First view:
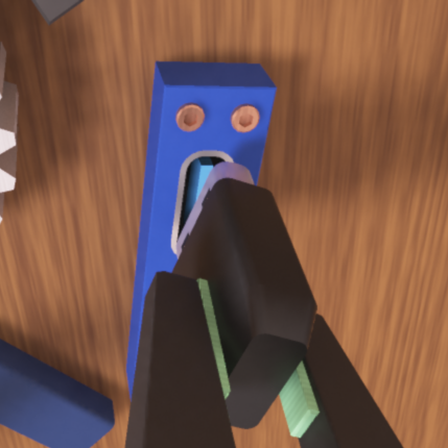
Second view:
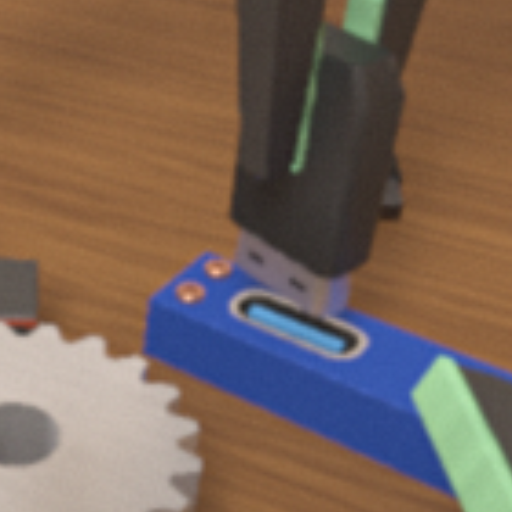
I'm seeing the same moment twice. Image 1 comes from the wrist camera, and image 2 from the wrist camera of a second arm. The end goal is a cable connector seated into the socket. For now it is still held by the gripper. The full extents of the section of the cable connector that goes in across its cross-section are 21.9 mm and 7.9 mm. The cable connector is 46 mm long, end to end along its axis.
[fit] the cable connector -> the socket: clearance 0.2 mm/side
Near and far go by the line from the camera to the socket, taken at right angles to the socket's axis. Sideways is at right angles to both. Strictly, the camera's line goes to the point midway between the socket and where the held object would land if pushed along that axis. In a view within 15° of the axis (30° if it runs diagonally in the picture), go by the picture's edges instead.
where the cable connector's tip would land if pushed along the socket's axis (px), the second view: x=282, y=316
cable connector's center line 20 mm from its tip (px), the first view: x=227, y=274
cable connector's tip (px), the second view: x=289, y=282
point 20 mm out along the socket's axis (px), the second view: x=316, y=227
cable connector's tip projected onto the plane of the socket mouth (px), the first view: x=204, y=194

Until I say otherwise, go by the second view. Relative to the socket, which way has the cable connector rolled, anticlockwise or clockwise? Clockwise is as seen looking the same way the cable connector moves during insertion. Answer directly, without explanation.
clockwise

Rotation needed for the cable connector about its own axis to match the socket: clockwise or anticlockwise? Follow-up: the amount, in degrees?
15.6° anticlockwise
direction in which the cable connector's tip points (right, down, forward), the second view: [0.04, 0.77, 0.64]
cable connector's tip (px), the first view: x=211, y=213
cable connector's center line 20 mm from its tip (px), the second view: x=305, y=186

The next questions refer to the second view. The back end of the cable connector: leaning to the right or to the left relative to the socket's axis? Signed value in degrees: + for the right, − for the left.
-0.9

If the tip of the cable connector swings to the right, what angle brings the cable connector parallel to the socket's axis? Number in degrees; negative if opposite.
-0.9

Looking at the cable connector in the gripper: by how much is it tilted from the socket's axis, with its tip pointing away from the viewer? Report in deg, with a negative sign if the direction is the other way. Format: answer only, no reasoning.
3.4

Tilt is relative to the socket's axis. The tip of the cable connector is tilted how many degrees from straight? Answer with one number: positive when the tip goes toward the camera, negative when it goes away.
-3.4°
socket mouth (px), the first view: x=201, y=207
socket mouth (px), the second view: x=297, y=323

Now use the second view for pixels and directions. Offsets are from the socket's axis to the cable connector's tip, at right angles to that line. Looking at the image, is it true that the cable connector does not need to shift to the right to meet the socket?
No

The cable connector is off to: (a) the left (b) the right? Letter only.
a

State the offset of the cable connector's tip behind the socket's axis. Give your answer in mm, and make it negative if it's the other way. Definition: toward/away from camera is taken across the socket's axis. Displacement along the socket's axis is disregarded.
1.2

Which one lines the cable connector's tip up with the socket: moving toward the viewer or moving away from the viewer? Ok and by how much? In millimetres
1.2 mm toward
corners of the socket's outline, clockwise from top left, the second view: x=229, y=310, x=252, y=290, x=366, y=336, x=345, y=359
